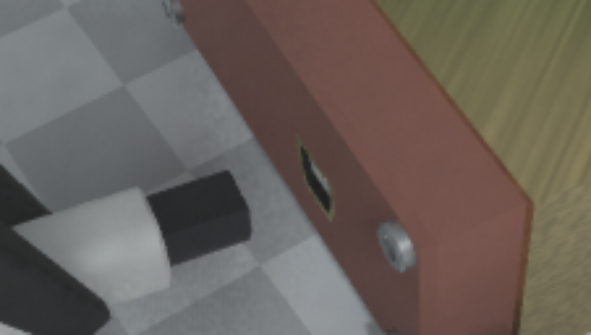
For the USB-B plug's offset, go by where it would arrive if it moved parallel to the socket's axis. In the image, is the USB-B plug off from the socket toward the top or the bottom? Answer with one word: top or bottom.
top
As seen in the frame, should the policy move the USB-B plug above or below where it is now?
Below
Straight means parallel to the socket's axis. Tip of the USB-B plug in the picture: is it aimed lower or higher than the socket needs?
lower
